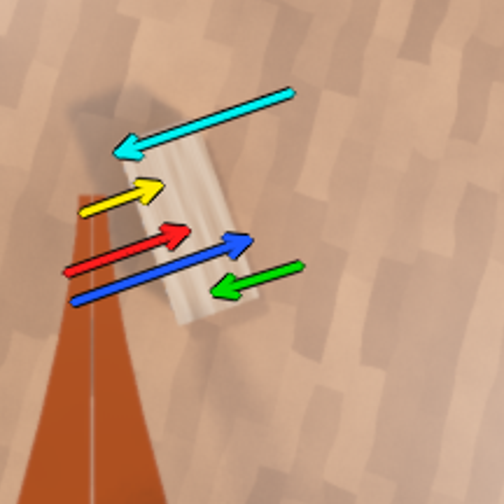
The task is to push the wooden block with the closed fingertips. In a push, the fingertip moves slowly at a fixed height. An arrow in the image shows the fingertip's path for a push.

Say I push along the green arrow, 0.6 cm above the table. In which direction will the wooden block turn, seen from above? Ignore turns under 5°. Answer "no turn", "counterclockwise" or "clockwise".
clockwise
